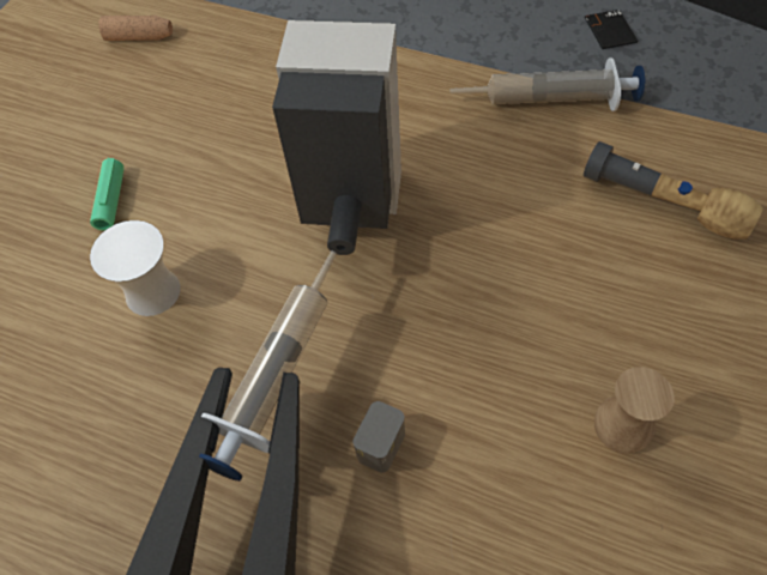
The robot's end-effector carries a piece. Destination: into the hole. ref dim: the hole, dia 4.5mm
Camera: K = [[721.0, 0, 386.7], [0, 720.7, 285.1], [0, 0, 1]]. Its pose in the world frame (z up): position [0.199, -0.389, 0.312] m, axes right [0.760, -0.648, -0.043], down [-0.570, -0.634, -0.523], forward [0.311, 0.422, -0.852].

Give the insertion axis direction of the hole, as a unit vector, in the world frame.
[0.72, 0.69, 0.00]

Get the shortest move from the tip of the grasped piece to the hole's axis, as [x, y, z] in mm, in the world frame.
[2.1, -2.2, 0.7]

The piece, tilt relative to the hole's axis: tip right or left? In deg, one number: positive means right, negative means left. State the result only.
+16

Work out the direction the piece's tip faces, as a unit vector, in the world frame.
[0.89, 0.46, 0.00]

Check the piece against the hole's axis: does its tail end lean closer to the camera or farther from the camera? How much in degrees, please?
3 degrees farther

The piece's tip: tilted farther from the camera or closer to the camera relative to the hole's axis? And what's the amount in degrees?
3 degrees closer

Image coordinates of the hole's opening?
(340, 247)

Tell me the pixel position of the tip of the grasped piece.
(333, 253)

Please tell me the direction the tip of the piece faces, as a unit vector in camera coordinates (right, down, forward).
[0.38, -0.80, 0.47]

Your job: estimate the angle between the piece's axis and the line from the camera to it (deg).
62

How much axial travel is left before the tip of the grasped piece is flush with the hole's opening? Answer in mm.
2.8 mm

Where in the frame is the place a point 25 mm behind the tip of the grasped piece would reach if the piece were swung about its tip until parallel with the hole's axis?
(326, 299)

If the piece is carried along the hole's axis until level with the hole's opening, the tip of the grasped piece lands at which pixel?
(334, 248)

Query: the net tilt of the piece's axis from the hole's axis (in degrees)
17
